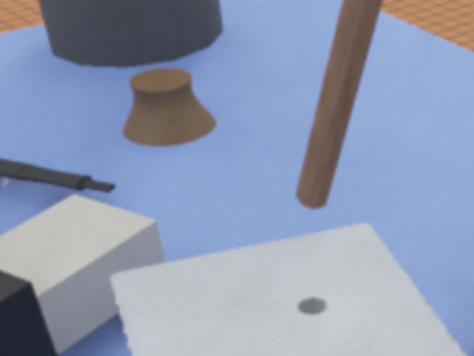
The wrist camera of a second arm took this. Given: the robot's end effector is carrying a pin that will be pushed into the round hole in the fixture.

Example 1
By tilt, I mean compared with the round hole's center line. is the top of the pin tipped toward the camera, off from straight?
yes
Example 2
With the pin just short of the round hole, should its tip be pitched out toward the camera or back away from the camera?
Out toward the camera
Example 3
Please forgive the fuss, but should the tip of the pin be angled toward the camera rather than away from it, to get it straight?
Yes
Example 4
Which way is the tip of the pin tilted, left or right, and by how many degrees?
Left, 17 degrees
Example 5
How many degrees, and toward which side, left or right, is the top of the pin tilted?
17 degrees, right
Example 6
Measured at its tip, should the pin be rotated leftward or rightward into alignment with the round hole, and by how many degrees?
Rightward, 17°
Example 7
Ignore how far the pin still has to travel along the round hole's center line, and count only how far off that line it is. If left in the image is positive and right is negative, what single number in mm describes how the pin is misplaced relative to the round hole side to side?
-1.2 mm
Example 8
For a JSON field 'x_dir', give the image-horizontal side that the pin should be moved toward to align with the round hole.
left
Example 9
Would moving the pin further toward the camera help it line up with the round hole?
No
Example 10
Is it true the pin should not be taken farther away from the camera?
No
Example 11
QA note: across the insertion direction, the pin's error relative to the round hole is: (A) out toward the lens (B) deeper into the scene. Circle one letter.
A
